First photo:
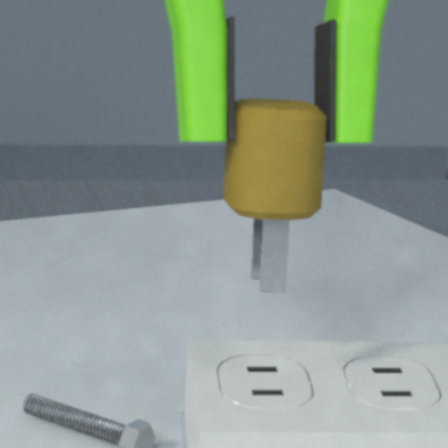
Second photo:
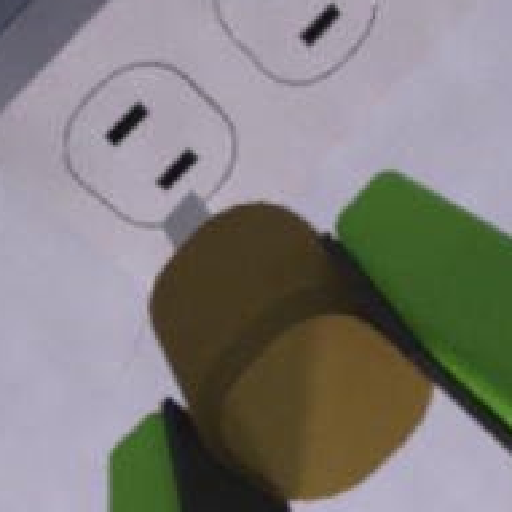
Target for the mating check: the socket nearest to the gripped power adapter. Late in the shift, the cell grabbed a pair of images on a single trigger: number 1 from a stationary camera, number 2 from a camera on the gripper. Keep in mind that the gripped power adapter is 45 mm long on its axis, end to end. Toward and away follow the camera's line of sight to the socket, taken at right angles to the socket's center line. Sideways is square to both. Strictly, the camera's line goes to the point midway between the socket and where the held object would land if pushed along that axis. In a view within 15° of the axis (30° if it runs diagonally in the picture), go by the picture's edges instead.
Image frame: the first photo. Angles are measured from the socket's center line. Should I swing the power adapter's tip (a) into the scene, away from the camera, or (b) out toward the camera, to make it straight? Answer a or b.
a

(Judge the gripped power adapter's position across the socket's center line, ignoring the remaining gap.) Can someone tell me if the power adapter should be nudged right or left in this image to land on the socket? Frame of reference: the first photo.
It should be nudged right.

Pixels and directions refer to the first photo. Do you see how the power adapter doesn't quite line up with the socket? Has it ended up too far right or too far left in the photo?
It's ended up too far left.
